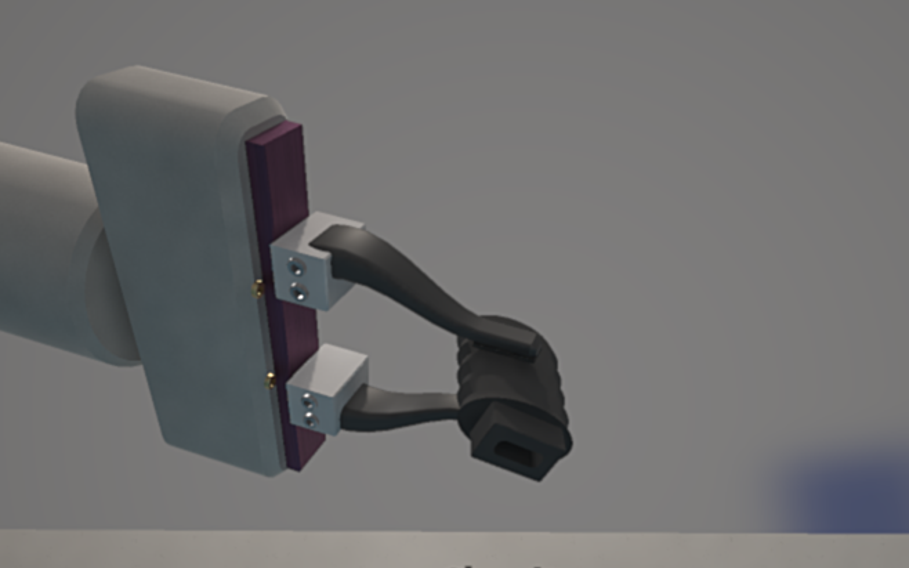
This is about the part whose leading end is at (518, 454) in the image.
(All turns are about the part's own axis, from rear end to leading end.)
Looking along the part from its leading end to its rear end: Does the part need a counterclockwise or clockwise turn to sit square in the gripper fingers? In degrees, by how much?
counterclockwise, 24°

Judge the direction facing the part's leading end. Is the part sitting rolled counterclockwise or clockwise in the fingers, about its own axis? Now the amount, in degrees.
clockwise, 24°

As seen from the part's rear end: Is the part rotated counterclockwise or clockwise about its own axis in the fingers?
counterclockwise

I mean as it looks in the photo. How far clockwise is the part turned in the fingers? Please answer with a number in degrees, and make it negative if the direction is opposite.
24
